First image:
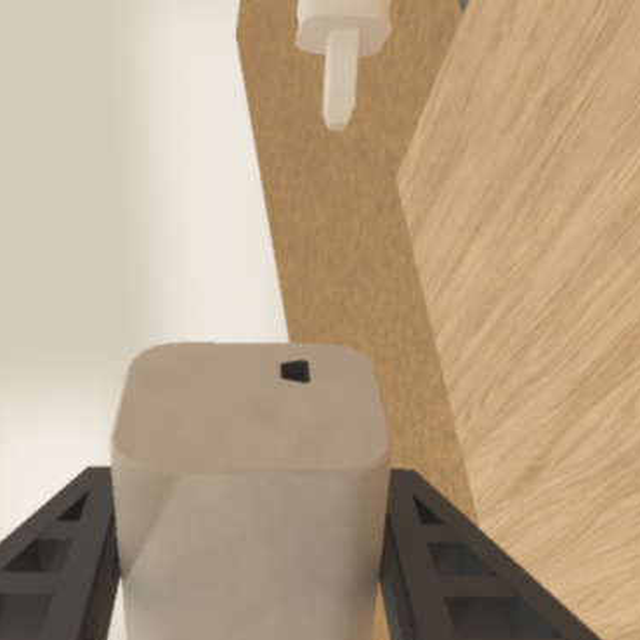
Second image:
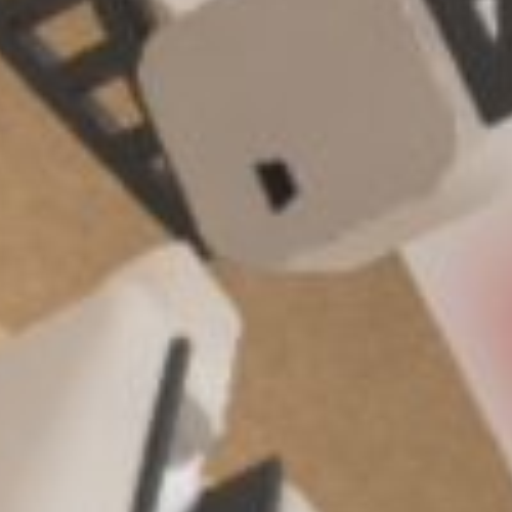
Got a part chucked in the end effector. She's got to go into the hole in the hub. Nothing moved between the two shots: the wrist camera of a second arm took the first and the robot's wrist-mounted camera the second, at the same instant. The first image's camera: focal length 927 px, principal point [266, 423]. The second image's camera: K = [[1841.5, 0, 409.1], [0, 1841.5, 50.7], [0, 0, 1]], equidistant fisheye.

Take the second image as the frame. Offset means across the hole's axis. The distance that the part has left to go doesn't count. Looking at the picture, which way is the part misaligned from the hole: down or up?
Down
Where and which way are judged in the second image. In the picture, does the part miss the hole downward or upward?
It misses downward in the picture.
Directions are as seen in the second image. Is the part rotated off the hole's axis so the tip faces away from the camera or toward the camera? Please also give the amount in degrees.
Away, 14°
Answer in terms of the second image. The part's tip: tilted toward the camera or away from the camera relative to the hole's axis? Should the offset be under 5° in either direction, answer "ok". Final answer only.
Away
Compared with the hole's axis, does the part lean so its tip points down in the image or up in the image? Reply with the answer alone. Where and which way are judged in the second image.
Up
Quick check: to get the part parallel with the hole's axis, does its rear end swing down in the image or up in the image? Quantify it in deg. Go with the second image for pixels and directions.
Up, 27°
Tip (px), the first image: [337, 127]
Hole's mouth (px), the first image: [294, 371]
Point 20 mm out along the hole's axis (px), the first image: [301, 195]
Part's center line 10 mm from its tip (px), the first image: [342, 29]
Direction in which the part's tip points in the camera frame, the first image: [-0.05, 1.00, 0.02]
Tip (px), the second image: [184, 255]
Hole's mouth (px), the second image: [277, 183]
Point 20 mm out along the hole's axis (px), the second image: [213, 172]
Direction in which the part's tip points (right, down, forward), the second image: [0.01, -0.37, 0.93]
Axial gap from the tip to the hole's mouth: 25.3 mm
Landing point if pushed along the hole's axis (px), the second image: [269, 257]
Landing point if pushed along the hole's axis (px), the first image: [324, 346]
